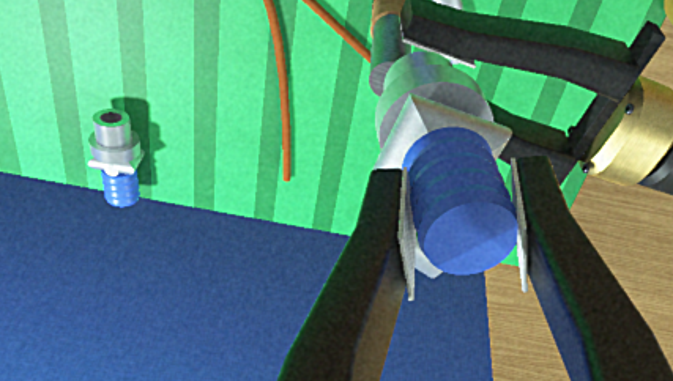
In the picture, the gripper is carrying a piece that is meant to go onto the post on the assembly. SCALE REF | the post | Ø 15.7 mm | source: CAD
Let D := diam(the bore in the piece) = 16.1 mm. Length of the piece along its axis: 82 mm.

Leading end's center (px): (421, 85)
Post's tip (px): (390, 81)
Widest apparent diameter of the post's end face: 43 px
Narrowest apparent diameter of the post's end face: 38 px
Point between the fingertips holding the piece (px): (461, 193)
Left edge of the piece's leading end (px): (383, 87)
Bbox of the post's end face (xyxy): [368, 61, 411, 100]
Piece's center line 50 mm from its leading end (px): (448, 168)
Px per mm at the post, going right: 2.7
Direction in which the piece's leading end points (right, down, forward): [-0.20, -0.68, 0.71]
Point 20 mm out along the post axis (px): (389, 110)
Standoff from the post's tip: 12 mm
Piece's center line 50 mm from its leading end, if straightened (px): (423, 171)
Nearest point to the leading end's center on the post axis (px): (389, 98)
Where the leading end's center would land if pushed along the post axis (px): (420, 69)
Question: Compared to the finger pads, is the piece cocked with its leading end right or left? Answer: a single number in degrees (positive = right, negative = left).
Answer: -10
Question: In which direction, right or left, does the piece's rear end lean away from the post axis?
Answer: Right
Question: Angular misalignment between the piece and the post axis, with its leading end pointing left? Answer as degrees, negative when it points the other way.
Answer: 9
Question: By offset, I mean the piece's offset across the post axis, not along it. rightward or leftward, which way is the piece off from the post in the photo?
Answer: rightward
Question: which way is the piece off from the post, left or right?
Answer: right
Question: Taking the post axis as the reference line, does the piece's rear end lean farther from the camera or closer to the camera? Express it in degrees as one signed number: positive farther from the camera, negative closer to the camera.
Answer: -1
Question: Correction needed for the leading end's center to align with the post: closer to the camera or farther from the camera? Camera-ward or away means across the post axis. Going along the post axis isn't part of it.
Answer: Farther
